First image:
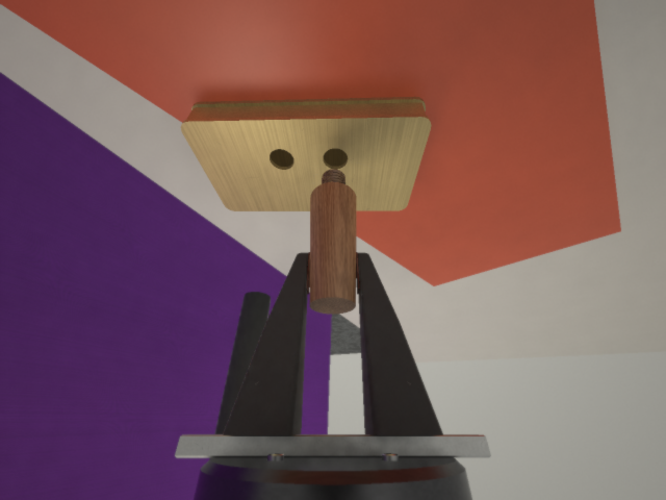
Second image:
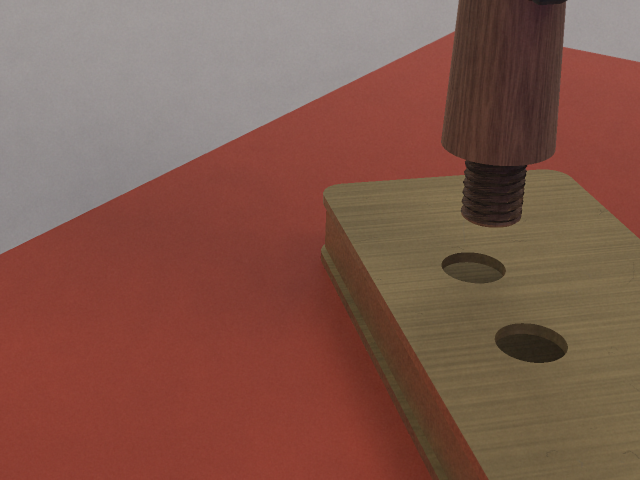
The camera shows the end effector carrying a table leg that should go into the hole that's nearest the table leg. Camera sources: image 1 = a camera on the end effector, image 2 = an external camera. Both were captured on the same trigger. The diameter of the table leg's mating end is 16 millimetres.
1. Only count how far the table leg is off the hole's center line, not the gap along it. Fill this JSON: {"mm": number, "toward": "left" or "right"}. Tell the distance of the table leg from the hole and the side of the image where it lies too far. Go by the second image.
{"mm": 2.9, "toward": "right"}
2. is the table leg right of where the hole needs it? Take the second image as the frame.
yes
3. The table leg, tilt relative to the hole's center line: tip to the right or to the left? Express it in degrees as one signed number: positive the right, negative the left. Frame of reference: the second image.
1.1
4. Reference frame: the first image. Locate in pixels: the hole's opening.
(335,159)
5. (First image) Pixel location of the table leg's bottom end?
(333,178)
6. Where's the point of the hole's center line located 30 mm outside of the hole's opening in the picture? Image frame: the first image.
(334,190)
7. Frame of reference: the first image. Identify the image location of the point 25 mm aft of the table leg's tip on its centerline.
(333,206)
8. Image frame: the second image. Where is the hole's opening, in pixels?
(473,267)
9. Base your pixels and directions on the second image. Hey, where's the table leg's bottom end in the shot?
(490,215)
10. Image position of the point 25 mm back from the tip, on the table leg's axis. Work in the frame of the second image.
(499,123)
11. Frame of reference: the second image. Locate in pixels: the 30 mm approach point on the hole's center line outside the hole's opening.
(485,163)
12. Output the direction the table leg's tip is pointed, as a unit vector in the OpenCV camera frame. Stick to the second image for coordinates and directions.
[-0.02, 0.90, 0.44]
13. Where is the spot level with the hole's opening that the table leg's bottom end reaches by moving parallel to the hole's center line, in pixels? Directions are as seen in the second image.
(484,268)
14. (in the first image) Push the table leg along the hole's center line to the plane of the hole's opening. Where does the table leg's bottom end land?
(334,162)
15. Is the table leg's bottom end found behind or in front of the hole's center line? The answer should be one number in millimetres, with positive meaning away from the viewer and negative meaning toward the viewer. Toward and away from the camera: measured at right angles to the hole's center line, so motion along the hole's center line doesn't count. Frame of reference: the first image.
2.8
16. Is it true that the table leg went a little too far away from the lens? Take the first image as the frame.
Yes
